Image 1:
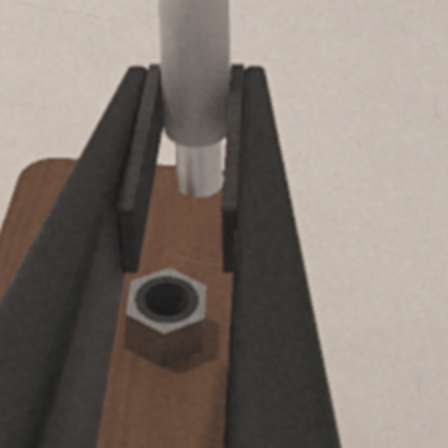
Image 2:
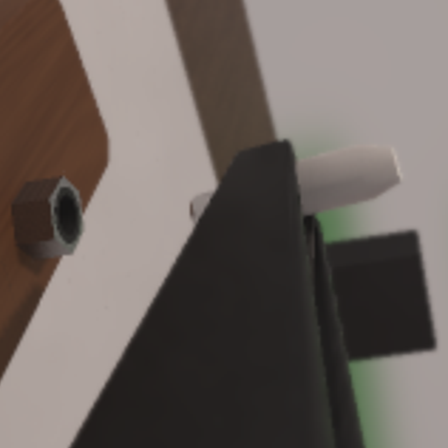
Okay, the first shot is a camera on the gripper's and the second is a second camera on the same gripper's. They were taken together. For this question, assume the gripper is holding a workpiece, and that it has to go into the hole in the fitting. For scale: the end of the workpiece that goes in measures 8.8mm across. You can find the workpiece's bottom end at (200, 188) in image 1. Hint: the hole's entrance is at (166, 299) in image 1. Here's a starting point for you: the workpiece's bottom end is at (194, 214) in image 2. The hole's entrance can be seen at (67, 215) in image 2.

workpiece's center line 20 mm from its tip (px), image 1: (196, 100)
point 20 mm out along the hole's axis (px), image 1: (173, 222)
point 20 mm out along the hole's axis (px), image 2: (150, 202)
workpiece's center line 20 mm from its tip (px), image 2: (277, 194)
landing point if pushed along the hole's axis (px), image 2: (72, 233)
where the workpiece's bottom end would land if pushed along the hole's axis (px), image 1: (189, 304)
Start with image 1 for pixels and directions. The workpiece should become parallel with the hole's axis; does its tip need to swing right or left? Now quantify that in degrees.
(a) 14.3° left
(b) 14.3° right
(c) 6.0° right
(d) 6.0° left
d
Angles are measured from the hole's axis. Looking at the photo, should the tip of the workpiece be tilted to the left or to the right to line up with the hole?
To the left.
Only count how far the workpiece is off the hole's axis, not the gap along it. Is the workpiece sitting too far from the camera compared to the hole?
No
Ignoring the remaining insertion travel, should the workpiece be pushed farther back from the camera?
Yes.
